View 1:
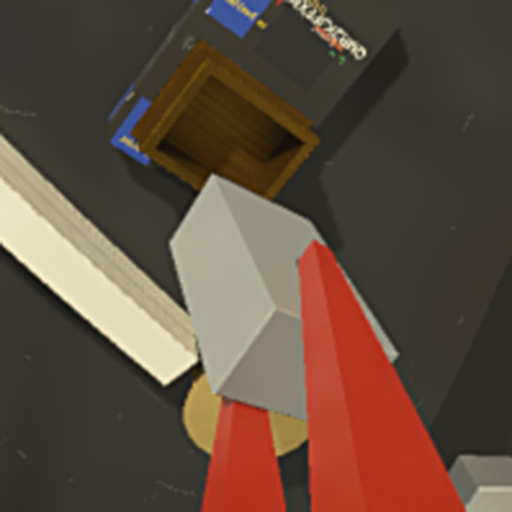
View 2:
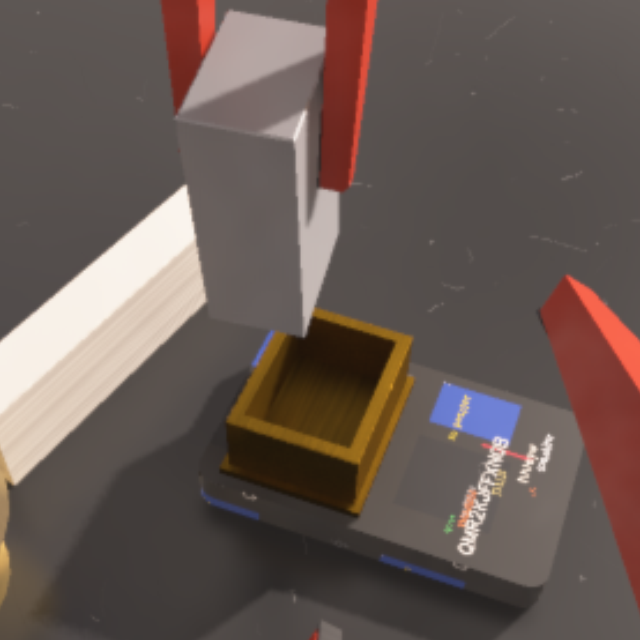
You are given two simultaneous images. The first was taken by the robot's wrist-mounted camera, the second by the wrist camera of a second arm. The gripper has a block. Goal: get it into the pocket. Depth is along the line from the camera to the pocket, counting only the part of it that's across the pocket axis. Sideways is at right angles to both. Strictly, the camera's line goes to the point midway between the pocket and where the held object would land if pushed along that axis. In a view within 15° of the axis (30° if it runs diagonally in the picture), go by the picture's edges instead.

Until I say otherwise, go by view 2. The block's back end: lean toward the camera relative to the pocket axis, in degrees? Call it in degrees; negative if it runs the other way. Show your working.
Leading end at (275, 275)
50 mm back along its center line: (262, 115)
If it were straight, that would be at (273, 102)
The difference has a component of 13.1 px toward the camera
At about 3.13 px/mm, that's 13.1 / 3.13 = 4.2 mm
Its back end leans asin(4.2 / 50) = 5° that way, so its leading end points away from the camera
Answer: 5

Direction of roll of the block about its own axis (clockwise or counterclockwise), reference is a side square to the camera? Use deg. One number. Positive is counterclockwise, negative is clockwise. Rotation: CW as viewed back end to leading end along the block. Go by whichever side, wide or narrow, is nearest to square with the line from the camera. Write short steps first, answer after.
Across its leading end, its midline runs from (232, 267) to (319, 284)
Square to the camera, that would run from (230, 278) to (321, 272)
So it's rolled about 19° clockwise
Answer: -19

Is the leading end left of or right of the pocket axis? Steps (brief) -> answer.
Leading end at (275, 275), pocket at (323, 376)
Gap along the axis ≈ 39.3 mm
Pushed straight in, it lands at (277, 377)
Its miss has a component of 45.6 px left
Scale that way ≈ 3.69 px/mm
Offset = 45.6 / 3.69 = 12.4 mm
Answer: Left

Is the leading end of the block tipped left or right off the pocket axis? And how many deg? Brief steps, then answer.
Leading end at (275, 275)
50 mm back along its center line: (262, 115)
If it were straight, that would be at (273, 102)
The difference has a component of 9.7 px left
At about 5.02 px/mm, that's 9.7 / 5.02 = 1.9 mm
Its back end leans asin(1.9 / 50) = 2° that way, so its leading end points right
Answer: Right, 2°

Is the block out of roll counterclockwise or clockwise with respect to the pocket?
Counterclockwise

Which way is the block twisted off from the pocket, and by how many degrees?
Counterclockwise, 6°
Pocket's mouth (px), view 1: (231, 145)
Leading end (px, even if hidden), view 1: (240, 231)
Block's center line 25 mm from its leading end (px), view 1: (263, 280)
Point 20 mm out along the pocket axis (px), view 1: (241, 166)
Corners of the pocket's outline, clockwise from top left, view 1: (210, 73), (305, 143), (250, 211), (154, 148)
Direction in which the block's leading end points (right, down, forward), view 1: [-0.23, -0.50, 0.83]
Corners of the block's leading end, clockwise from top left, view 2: (250, 219), (335, 236), (302, 336), (212, 317)
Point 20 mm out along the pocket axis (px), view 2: (325, 328)
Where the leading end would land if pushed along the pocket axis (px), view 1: (221, 180)
